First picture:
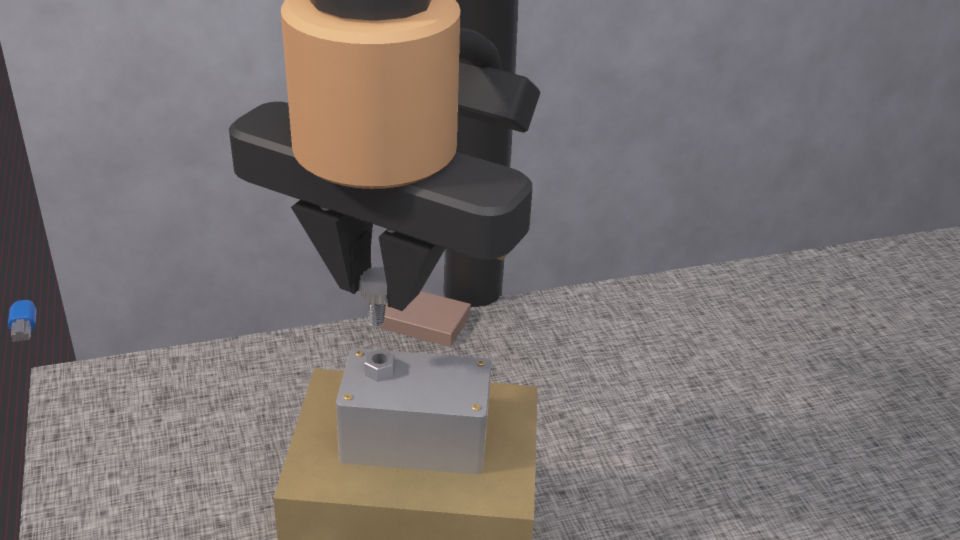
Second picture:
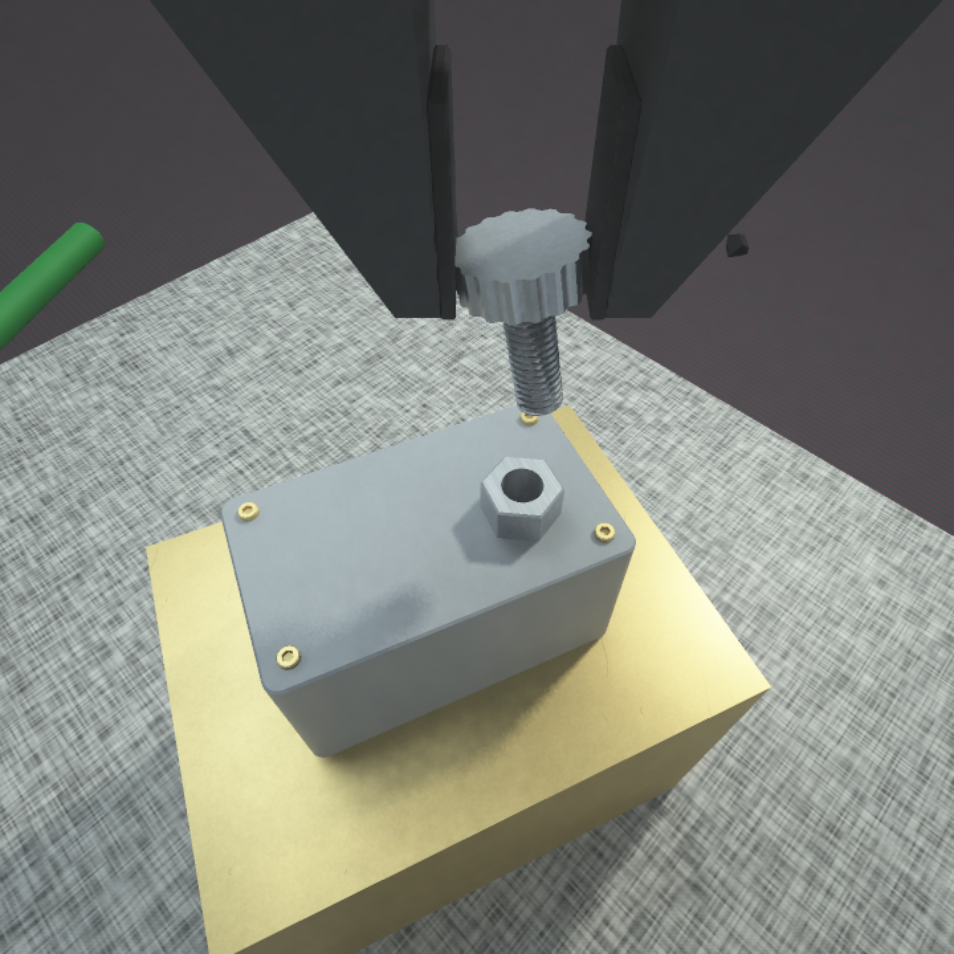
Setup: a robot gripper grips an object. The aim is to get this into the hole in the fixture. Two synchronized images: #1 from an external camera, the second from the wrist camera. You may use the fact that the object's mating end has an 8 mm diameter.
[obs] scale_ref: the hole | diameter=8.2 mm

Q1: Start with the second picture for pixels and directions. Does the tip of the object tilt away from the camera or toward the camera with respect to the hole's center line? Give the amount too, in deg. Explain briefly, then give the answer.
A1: If it were straight, the object would be seen about 44° from end-on
It's seen about 49° from end-on
Its upper end leans 49 - 44 = 5° away from the camera, so its tip points toward the camera
So: Toward, 5 degrees
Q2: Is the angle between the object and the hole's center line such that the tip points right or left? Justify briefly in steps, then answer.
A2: Tip at [539, 401]
20 mm back along its center line: [526, 295]
If it were straight, that would be at [548, 301]
The difference has a component of 23.3 px left
At about 7.07 px/mm, that's 23.3 / 7.07 = 3.3 mm
Its upper end leans asin(3.3 / 20) = 9° that way, so its tip points right
So: Right
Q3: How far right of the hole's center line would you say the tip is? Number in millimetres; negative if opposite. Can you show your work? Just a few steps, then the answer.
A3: Tip at [539, 401], hole at [522, 485]
Gap along the axis ≈ 22.9 mm
Pushed straight in, it lands at [532, 484]
Its miss has a component of 9.7 px right
Scale that way ≈ 5.21 px/mm
Offset = 9.7 / 5.21 = 1.9 mm
So: +1.9
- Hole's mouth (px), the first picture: [379, 358]
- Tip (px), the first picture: [375, 321]
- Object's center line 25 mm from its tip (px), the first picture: [379, 285]
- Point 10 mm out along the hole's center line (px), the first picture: [379, 343]
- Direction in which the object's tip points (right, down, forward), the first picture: [-0.14, 0.72, 0.68]
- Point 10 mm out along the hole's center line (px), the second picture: [524, 452]
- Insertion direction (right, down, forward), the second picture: [0.00, 0.60, 0.80]
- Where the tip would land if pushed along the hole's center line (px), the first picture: [376, 357]
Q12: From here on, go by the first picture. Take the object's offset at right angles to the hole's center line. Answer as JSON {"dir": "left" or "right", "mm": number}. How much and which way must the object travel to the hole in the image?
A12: {"dir": "right", "mm": 1.7}
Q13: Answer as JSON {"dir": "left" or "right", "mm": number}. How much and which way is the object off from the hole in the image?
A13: {"dir": "left", "mm": 1.7}
